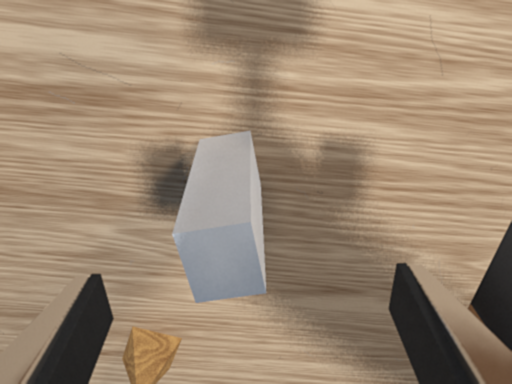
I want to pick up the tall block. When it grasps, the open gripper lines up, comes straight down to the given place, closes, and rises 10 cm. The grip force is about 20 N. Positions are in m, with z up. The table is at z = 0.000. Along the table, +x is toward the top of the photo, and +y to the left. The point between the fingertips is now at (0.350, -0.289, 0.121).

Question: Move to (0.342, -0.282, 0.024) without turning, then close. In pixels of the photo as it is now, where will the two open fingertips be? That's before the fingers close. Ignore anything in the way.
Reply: (163, 156) and (307, 151)

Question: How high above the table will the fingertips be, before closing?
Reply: 0.024 m

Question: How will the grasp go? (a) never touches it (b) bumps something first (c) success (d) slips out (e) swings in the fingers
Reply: c
